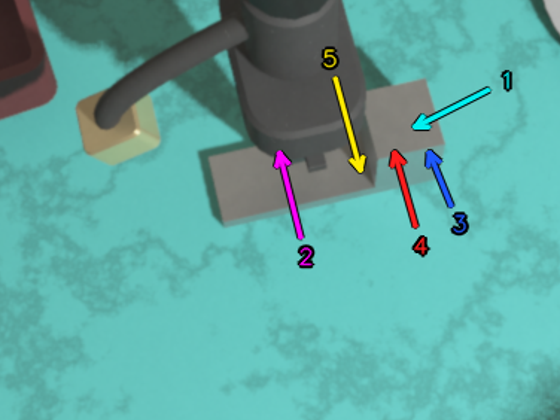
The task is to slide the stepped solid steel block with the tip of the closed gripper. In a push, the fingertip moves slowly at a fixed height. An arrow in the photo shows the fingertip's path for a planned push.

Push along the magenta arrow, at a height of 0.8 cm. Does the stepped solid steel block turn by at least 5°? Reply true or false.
true
